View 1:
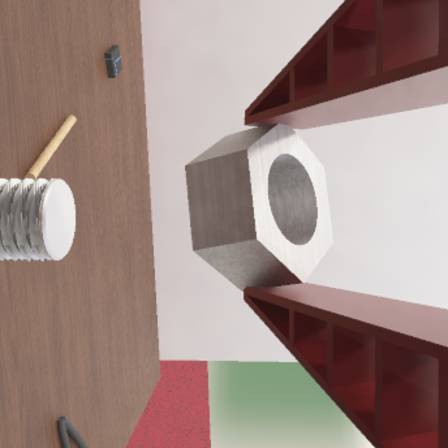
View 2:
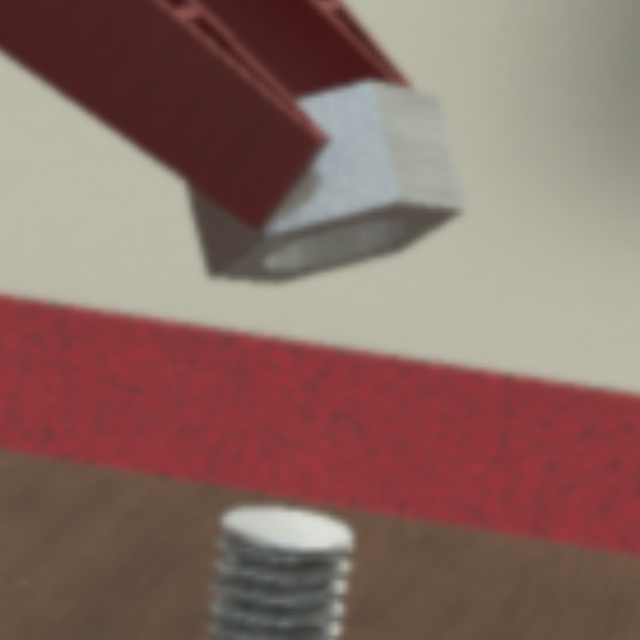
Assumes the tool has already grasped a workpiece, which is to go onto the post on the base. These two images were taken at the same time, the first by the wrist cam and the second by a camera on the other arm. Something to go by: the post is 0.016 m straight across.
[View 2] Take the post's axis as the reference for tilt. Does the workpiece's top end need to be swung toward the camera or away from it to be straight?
The top end needs to be swung toward the camera.
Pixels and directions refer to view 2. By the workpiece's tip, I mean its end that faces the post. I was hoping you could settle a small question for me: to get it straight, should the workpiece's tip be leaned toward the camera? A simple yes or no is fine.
No
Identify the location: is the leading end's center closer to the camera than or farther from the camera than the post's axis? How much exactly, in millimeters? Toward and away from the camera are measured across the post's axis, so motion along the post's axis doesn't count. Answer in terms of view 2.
Farther, 1.1 mm
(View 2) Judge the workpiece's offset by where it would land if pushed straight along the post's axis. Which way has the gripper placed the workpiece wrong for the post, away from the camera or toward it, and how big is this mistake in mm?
Away from the camera, 1.1 mm.
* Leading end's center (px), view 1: (232, 212)
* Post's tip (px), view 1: (61, 219)
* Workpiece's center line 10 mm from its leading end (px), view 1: (277, 202)
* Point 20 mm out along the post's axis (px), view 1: (166, 220)
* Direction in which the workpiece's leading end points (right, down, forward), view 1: [-0.84, 0.18, 0.51]
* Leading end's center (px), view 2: (336, 245)
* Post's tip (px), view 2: (287, 525)
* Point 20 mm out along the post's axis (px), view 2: (310, 355)
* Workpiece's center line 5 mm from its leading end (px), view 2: (325, 202)
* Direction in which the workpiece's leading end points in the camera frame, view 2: [0.23, 0.97, -0.02]
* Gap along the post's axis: 32.4 mm
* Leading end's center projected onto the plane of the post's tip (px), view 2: (298, 524)
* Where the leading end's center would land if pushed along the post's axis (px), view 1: (62, 211)
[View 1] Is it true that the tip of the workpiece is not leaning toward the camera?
Yes
